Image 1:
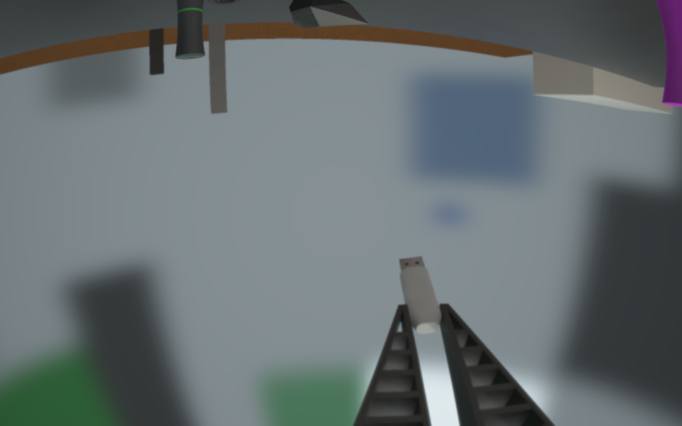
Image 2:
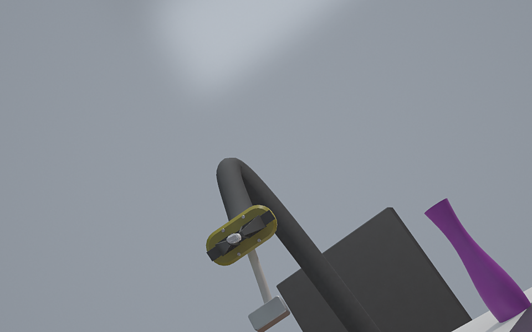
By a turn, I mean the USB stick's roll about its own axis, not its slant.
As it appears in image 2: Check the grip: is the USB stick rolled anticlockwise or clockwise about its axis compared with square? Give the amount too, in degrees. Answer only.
9° clockwise
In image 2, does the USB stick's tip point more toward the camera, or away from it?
toward
